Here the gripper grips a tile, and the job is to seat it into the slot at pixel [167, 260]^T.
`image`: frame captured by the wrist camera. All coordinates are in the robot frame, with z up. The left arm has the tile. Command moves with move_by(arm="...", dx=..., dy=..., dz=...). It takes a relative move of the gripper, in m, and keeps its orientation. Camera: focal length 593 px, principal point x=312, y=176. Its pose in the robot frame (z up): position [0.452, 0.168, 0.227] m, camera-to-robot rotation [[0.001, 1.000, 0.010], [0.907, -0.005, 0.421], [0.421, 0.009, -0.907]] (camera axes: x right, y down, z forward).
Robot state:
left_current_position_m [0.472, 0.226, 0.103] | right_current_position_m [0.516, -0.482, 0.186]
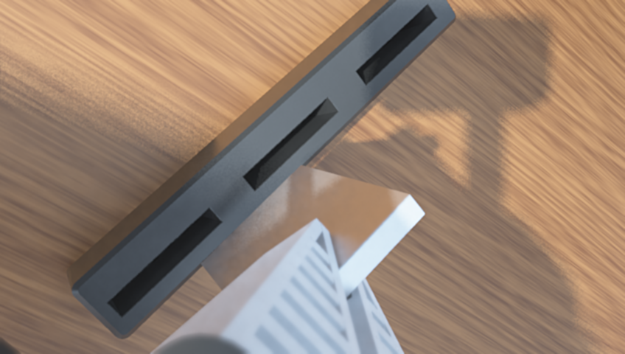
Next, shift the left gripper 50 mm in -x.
move_by(arm="left", dx=-0.050, dy=0.000, dz=0.000)

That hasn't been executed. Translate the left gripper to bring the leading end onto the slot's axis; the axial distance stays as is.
move_by(arm="left", dx=0.014, dy=-0.023, dz=0.000)
